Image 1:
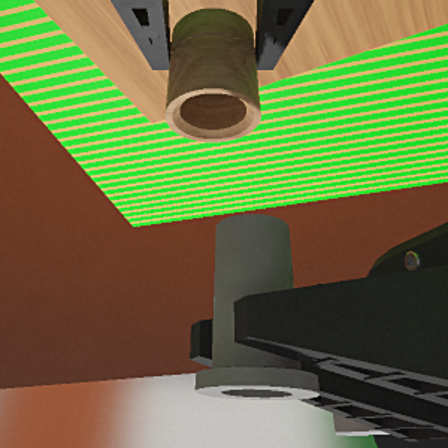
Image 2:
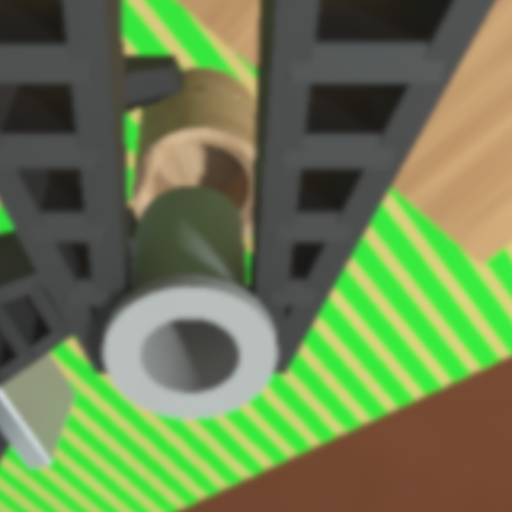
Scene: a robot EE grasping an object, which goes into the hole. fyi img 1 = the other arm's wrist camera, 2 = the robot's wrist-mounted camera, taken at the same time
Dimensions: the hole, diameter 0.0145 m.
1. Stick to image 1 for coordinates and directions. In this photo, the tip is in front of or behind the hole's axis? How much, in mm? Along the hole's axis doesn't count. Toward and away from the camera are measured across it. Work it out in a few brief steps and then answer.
Image 1: tip at (252, 228), hole at (213, 117)
Image 2: tip at (190, 232), hole at (201, 193)
Let g be the gap along the axis, d the offset away from image 1's camera, and s the offset to the right in image 1
s ≈ 6.9 mm
In image 1 it looks 19.8 mm out along the axis: 0.83 g + 0.55 d - 0.02 s = 19.8
In image 2 it looks -1.4 mm across the axis (right is positive): 0.91 d - 0.41 s = -1.4
Solving: g = 23.0 mm, d = 1.6 mm
Final answer: Behind, 1.6 mm
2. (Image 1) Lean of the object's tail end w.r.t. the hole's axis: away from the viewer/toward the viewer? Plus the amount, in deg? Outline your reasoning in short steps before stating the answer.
If it were straight, the object would be seen about 70° from end-on
It's seen about 69° from end-on
Its tail end leans 70 - 69 = 1° toward the viewer, so its tip points away from the viewer
Final answer: Toward, 1°
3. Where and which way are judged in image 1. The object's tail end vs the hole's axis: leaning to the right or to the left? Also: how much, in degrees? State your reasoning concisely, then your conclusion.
Tip at (252, 228)
20 mm back along its center line: (255, 365)
If it were straight, that would be at (261, 365)
The difference has a component of 5.2 px to the left
At about 6.74 px/mm, that's 5.2 / 6.74 = 0.8 mm
Its tail end leans asin(0.8 / 20) = 2° that way, so its tip points to the right
Final answer: Left, 2°
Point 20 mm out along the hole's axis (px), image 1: (213, 210)
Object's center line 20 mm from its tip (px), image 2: (190, 336)
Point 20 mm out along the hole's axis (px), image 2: (202, 267)
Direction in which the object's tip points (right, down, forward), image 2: [0.01, -0.63, 0.78]
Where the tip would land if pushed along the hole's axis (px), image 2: (190, 149)
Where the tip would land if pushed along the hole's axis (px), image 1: (245, 121)
